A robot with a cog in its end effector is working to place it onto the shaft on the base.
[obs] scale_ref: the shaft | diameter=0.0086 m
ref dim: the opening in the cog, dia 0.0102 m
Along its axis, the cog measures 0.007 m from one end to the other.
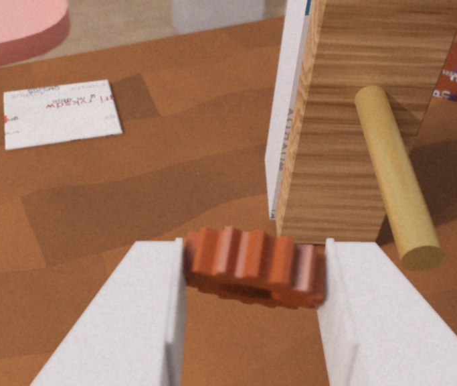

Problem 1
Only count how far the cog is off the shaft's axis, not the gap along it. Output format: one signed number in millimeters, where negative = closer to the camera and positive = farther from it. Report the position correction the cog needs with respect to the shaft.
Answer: 26

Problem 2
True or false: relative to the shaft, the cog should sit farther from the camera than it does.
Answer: True

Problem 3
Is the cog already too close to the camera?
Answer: Yes

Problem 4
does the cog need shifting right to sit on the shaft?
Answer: yes

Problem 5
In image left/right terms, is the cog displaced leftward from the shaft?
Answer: Yes

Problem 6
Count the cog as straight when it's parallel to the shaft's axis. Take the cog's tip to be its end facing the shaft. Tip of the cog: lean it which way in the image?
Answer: Left

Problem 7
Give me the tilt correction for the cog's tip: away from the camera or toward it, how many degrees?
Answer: Away from the camera, 21°

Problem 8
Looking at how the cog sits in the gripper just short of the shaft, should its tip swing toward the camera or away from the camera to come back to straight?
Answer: Its tip should swing 21° away from the camera.

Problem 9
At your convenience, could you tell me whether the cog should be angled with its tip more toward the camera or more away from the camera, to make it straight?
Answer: Away
